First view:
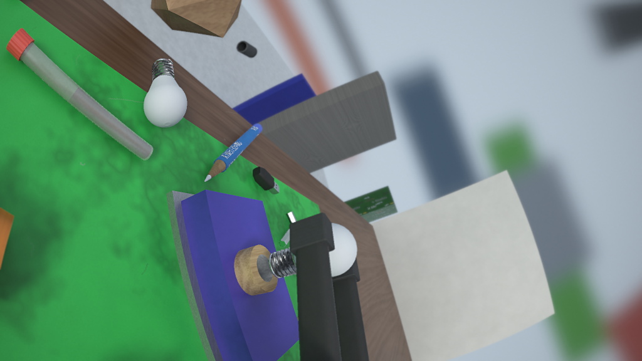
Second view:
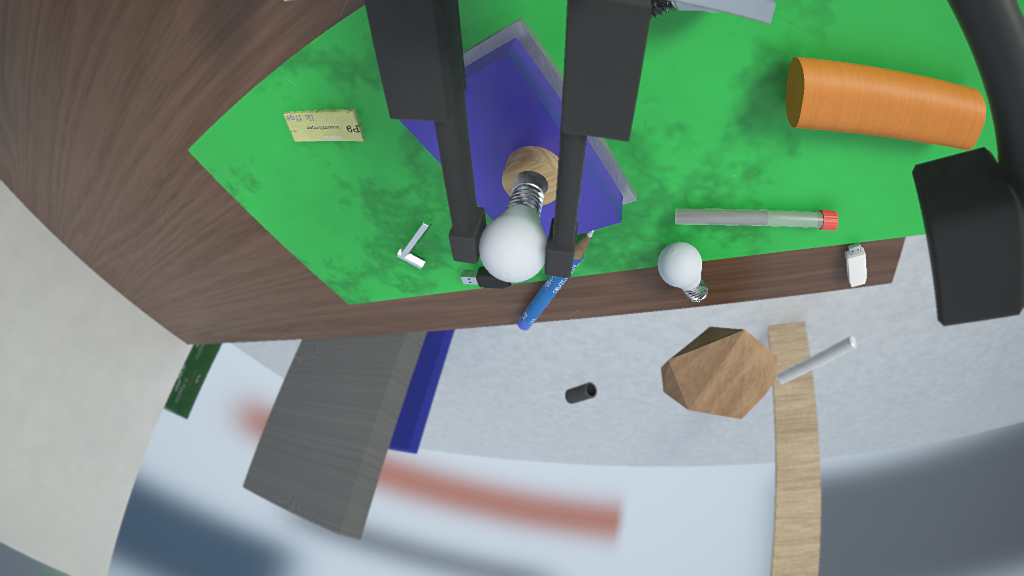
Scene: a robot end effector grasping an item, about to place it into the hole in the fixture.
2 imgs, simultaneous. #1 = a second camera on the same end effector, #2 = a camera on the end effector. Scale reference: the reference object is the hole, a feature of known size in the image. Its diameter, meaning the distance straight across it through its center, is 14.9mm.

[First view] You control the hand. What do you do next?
It's lined up and straight, so guide it straight in.
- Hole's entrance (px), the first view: (265, 268)
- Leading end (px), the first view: (275, 265)
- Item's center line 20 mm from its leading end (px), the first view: (310, 255)
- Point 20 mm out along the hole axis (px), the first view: (299, 258)
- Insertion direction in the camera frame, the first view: [-0.91, 0.35, 0.23]
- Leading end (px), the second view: (528, 194)
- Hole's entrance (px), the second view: (531, 184)
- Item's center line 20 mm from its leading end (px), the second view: (518, 228)
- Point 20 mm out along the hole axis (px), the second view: (522, 217)
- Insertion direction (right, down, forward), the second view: [0.20, -0.80, 0.56]
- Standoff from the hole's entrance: 6 mm
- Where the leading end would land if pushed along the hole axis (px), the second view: (531, 183)
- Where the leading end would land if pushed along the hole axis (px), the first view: (264, 268)
